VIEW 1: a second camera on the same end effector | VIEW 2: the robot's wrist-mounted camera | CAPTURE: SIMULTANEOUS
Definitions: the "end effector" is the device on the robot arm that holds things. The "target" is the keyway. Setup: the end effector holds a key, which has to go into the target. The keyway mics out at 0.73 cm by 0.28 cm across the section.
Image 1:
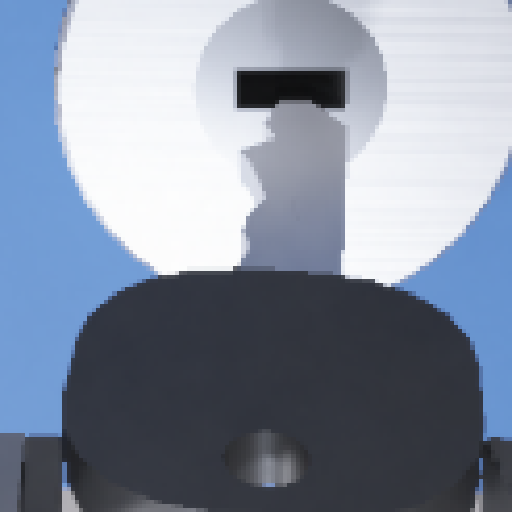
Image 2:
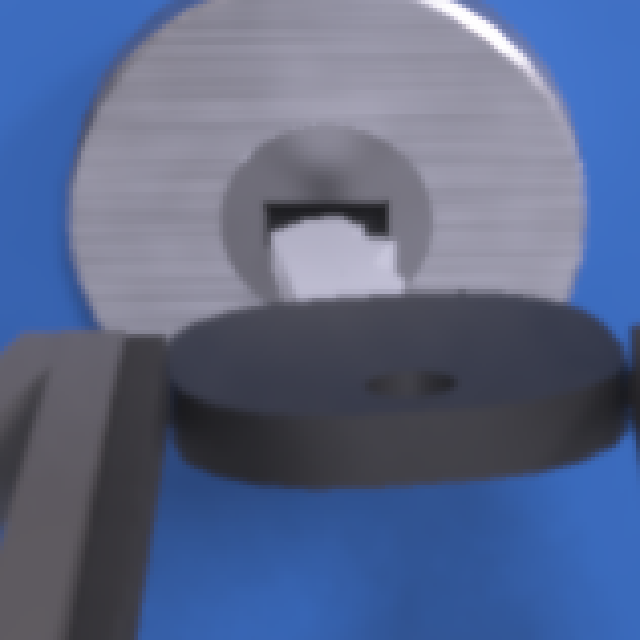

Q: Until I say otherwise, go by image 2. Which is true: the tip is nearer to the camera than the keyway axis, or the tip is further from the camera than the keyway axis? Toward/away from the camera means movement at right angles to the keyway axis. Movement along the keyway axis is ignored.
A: nearer
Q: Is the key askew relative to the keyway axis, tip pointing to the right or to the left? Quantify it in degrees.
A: 6° left
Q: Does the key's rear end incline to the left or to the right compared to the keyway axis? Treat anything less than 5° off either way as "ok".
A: right
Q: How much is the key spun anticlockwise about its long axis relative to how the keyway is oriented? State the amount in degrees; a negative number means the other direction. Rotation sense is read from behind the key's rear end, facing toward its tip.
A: 0
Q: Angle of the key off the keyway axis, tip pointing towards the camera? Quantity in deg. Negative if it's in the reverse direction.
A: -15
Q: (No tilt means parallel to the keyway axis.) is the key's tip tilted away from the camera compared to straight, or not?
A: yes
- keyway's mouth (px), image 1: (290, 89)
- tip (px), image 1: (295, 116)
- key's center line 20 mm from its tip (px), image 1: (281, 289)
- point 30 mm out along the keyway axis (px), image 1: (348, 225)
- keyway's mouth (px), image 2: (326, 223)
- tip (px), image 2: (325, 236)
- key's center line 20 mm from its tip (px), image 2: (366, 323)
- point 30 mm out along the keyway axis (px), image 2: (315, 509)
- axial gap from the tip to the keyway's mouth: 3.6 mm
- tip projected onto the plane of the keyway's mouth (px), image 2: (326, 208)
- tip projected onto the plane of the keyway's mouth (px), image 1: (290, 102)
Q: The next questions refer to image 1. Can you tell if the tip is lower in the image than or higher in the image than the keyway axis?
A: lower
